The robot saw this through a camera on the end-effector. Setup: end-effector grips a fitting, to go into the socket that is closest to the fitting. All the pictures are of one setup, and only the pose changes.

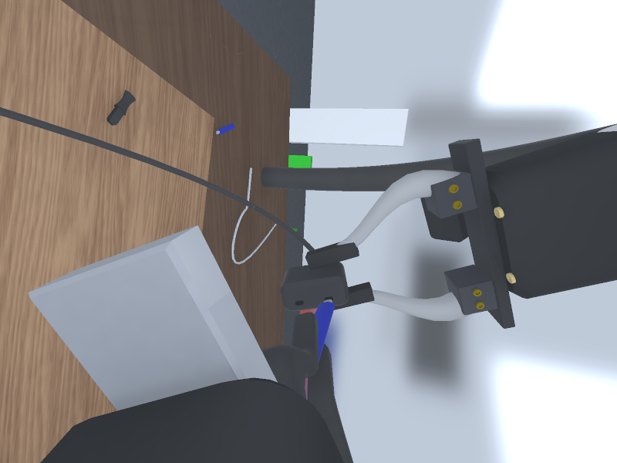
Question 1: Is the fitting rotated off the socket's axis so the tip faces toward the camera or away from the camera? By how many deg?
12° away
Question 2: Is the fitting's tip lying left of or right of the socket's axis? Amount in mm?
0.4 mm left
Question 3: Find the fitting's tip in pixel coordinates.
[328, 301]

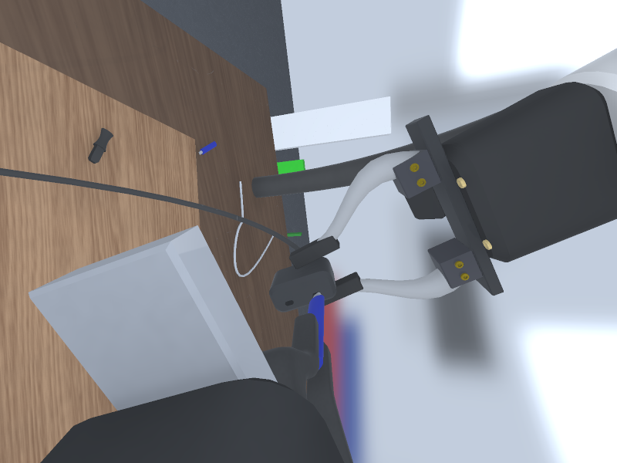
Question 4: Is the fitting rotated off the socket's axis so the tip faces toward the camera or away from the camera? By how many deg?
8° away
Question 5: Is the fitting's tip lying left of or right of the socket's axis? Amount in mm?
0.3 mm right
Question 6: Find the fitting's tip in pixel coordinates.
[317, 295]

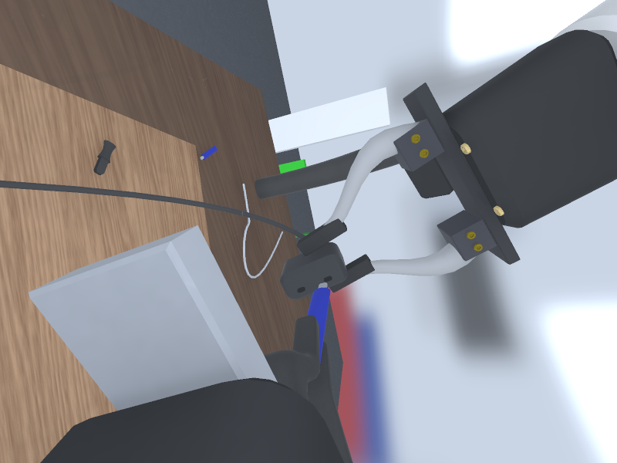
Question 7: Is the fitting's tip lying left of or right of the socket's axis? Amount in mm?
2.7 mm left
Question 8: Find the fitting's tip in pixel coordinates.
[323, 284]

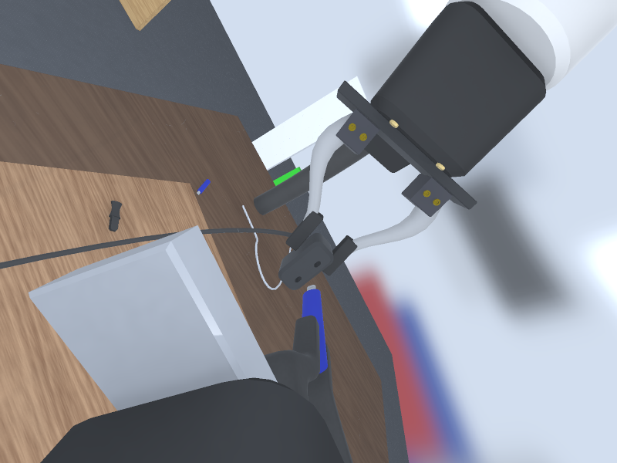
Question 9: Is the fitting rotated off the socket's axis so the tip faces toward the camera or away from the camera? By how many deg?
1° away
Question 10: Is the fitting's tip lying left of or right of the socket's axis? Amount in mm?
3.9 mm left
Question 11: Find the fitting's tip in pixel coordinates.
[311, 287]

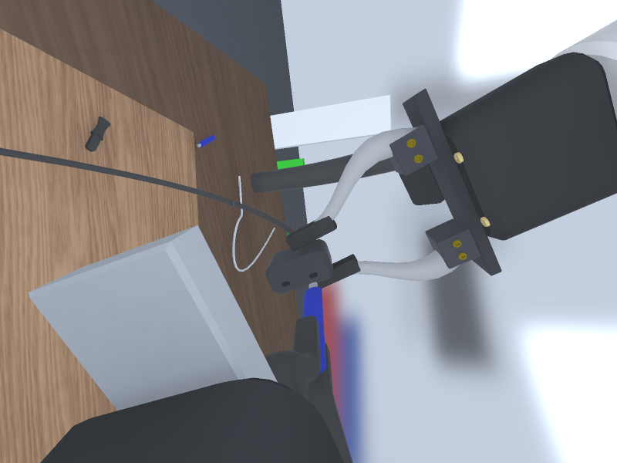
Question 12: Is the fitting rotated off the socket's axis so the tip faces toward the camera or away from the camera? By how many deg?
0°
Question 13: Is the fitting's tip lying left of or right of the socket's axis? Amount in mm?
0.0 mm
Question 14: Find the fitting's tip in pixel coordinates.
[313, 284]

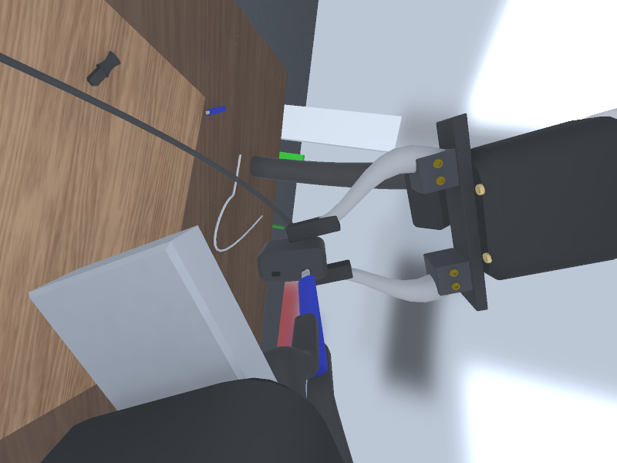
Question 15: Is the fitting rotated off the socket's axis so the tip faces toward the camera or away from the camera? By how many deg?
9° toward
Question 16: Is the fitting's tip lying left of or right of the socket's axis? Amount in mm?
0.4 mm left
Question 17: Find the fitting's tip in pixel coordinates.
[305, 271]

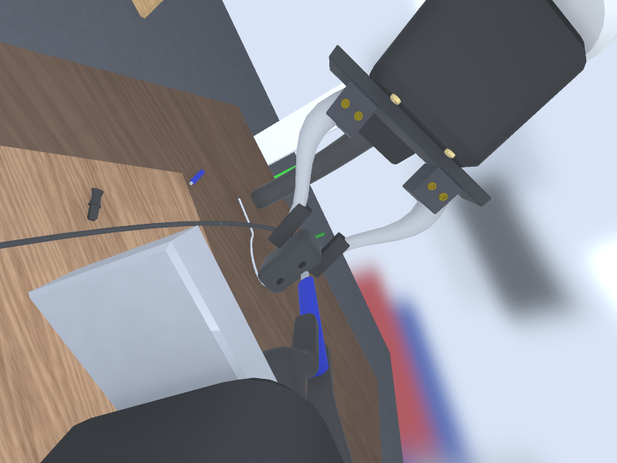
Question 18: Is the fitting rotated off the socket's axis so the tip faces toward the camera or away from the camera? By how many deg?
7° toward
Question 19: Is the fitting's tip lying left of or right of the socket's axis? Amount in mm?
1.7 mm right
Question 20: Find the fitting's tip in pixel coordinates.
[304, 274]
